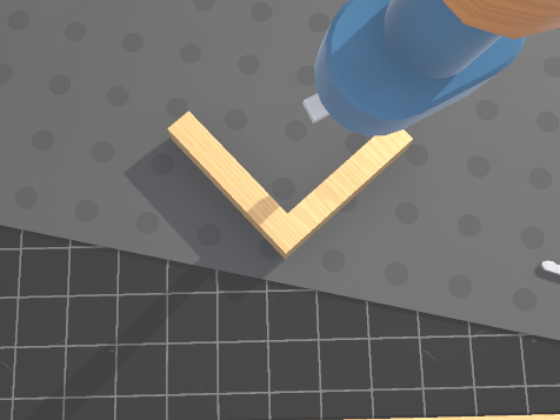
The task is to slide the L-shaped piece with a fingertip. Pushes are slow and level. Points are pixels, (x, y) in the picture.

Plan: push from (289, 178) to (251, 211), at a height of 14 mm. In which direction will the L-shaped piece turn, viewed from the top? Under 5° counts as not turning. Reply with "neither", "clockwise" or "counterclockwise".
neither
